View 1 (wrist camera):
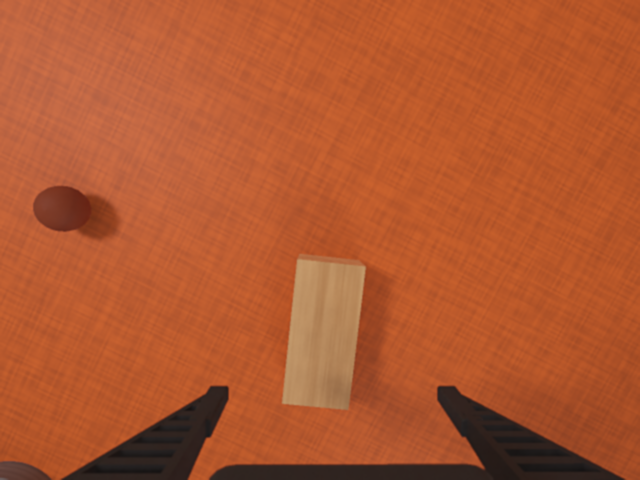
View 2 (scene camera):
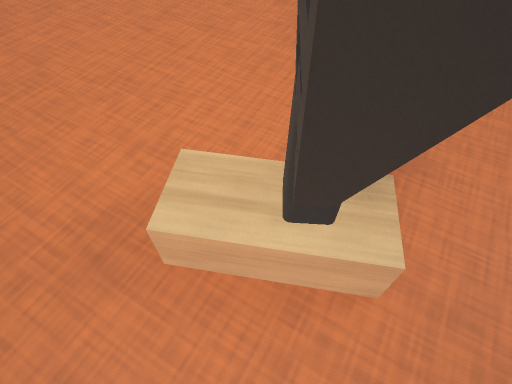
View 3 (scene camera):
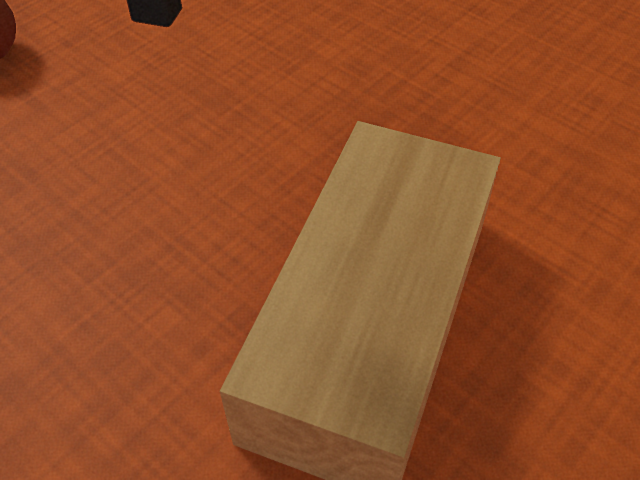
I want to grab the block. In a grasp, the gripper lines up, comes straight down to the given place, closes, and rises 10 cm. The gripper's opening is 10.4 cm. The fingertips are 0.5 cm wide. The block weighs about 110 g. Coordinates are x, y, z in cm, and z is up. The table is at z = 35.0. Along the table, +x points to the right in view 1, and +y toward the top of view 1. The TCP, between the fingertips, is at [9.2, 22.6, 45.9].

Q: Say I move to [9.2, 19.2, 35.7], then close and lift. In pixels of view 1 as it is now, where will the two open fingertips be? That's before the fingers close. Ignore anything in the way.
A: [261, 365] and [388, 366]

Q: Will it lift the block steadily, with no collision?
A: Yes.

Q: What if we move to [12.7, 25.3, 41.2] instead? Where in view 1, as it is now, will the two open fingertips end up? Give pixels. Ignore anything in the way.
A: [301, 311] and [463, 312]

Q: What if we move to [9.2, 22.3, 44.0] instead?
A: [238, 380] and [423, 380]
